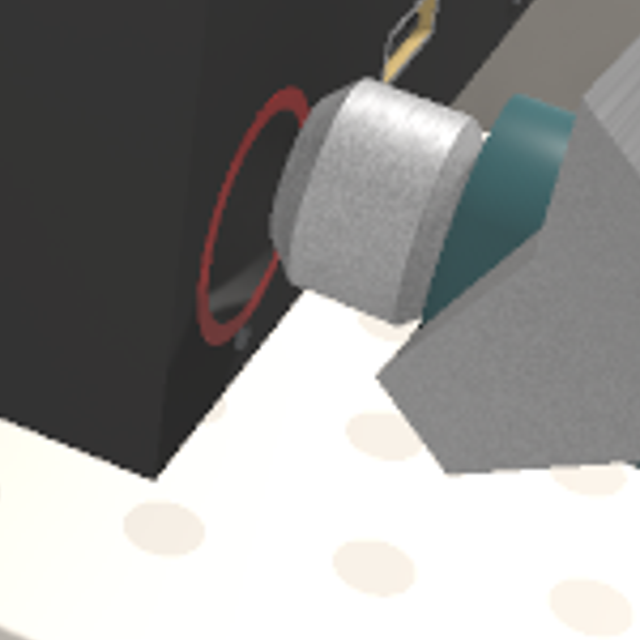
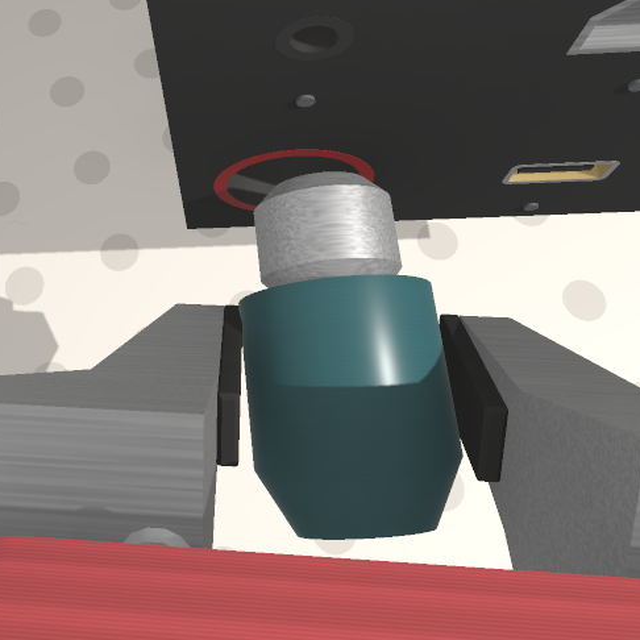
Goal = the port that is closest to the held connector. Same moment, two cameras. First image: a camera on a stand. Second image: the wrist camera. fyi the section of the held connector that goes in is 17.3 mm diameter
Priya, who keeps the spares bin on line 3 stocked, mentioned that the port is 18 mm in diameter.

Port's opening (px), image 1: (255, 215)
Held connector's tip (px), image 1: (300, 169)
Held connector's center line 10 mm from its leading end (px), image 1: (419, 215)
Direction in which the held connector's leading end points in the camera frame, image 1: [-0.87, -0.31, 0.37]
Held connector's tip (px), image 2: (318, 187)
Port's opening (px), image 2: (293, 183)
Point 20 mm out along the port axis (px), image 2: (306, 332)
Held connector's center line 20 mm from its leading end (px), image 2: (340, 346)
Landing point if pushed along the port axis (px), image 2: (316, 171)
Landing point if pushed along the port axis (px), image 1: (274, 160)
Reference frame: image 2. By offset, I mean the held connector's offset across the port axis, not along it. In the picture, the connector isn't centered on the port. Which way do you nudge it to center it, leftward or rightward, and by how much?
Leftward, 3 mm
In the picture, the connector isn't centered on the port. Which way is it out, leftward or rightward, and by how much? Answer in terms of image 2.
Rightward, 3 mm
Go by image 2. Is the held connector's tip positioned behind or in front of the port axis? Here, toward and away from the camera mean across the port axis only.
In front
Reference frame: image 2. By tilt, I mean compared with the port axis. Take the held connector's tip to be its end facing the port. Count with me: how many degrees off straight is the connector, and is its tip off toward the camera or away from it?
5 degrees, toward the camera.
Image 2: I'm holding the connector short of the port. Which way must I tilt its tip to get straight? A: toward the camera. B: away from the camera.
B
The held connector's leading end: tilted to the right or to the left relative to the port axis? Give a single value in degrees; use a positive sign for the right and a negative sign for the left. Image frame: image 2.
-2
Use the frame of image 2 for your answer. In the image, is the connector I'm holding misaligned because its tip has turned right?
No
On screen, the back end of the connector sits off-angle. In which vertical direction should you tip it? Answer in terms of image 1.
Up
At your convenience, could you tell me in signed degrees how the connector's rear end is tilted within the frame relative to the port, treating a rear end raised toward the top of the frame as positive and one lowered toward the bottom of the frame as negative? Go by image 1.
-2°
